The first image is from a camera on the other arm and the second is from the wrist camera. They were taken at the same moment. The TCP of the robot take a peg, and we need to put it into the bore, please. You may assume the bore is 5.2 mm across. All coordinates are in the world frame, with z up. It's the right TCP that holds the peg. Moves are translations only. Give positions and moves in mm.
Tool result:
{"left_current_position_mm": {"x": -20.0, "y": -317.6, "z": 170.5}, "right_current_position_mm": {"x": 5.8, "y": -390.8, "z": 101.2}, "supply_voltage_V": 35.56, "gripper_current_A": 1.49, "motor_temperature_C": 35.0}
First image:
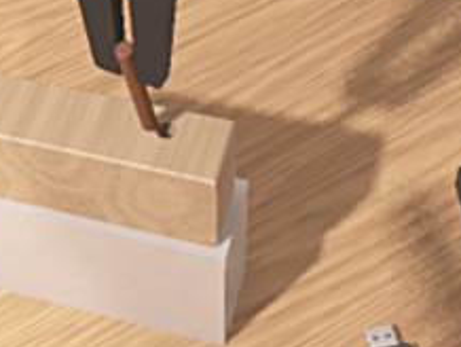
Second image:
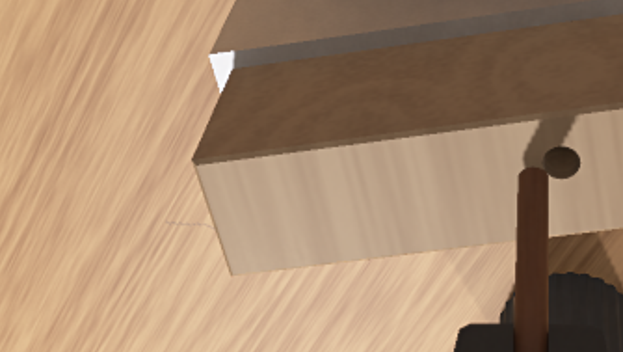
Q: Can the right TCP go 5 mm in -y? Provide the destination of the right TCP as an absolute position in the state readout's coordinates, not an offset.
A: {"x": 5.8, "y": -395.8, "z": 101.2}

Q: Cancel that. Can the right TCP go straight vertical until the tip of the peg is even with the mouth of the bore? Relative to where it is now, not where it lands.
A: {"x": 0.0, "y": 0.0, "z": -1.5}
